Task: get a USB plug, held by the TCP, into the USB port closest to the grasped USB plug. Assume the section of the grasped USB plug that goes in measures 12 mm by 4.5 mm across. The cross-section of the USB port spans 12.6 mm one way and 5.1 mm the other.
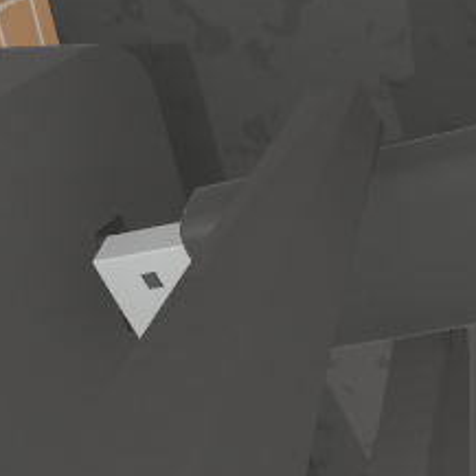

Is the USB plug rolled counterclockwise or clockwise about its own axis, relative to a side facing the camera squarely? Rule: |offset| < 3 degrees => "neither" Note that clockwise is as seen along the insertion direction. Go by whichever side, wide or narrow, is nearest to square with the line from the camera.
counterclockwise
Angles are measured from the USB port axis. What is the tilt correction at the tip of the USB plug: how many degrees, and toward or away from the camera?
6° away from the camera
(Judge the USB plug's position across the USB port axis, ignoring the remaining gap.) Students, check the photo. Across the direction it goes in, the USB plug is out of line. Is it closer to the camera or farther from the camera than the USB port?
Closer
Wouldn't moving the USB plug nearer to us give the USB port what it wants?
No
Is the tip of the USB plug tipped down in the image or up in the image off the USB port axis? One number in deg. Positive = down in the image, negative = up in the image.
14
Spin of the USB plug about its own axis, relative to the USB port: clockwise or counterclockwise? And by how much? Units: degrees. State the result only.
counterclockwise, 8 degrees
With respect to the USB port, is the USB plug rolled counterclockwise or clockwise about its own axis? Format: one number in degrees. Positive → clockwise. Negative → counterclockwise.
-8
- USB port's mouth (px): (124,274)
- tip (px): (125,293)
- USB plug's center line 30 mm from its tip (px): (393,245)
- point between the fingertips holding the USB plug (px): (394,213)
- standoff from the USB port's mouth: 3.9 mm
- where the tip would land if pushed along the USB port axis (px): (98,289)
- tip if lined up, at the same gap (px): (152,277)
